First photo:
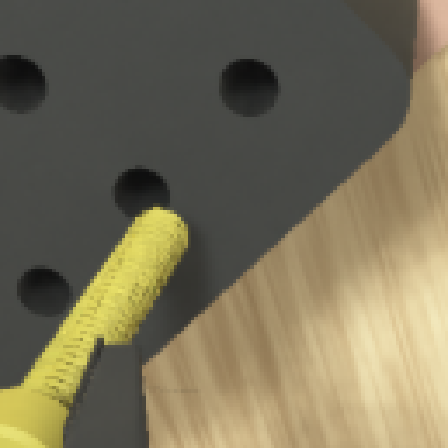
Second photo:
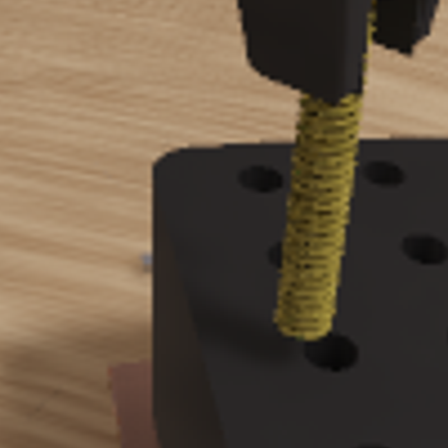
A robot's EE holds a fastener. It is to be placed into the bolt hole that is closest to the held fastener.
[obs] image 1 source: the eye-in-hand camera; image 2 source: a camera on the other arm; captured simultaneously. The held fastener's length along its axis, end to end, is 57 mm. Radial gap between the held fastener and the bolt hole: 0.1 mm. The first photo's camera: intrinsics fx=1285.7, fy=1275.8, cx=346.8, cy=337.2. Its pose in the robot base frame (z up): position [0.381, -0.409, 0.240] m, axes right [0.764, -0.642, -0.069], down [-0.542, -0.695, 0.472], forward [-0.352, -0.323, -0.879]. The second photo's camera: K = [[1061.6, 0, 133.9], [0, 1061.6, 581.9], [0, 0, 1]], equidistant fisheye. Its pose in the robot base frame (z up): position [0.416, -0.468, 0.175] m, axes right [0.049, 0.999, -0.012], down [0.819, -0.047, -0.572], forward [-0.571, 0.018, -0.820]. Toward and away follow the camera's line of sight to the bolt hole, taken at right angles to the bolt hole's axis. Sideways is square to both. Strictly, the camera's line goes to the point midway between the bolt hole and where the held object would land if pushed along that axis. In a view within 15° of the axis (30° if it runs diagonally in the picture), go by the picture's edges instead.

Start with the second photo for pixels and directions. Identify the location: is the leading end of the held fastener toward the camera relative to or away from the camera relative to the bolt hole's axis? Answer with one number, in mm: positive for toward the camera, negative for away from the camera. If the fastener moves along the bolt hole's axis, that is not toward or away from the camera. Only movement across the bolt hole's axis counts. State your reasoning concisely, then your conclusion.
The second photo: tip at [303, 323], bolt hole at [330, 351]
The first photo: tip at [162, 233], bolt hole at [141, 194]
Let g be the gap along the axis, d the offset away from the second photo's camera, and s the offset to the right in the second photo
s ≈ -4.5 mm
In the second photo it looks 3.1 mm out along the axis: 0.75 g + 0.67 d + 0.01 s = 3.1
In the first photo it looks 5.0 mm across the axis (right is positive): -0.56 d - 0.83 s = 5.0
Solving: g = 6.2 mm, d = -2.3 mm
Answer: 2.3

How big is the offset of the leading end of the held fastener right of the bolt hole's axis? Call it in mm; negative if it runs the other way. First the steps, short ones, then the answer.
Tip at [303, 323], bolt hole at [330, 351]
Gap along the axis ≈ 6.2 mm
Pushed straight in, it lands at [298, 356]
Its miss has a component of 31.1 px left
Scale that way ≈ 6.95 px/mm
Offset = 31.1 / 6.95 = 4.5 mm
Answer: -4.5

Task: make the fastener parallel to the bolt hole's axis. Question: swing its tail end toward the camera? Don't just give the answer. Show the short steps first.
If it were straight, the fastener would be seen about 49° from end-on
It's seen about 55° from end-on
Its tail end leans 55 - 49 = 6° away from the camera, so its tip points toward the camera
Answer: Yes
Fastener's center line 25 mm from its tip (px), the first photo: [104, 321]
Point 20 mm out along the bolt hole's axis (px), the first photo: [109, 252]
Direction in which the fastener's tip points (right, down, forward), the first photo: [0.16, -0.51, 0.85]
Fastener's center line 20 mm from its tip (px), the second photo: [319, 198]
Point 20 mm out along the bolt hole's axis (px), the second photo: [348, 240]
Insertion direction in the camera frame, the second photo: [0.01, 0.57, 0.82]
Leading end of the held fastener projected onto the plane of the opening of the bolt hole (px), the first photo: [170, 215]

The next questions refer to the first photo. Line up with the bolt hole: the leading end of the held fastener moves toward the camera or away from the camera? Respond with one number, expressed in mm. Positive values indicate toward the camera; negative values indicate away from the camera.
0.8

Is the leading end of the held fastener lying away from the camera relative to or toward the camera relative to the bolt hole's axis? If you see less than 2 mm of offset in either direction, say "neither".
neither
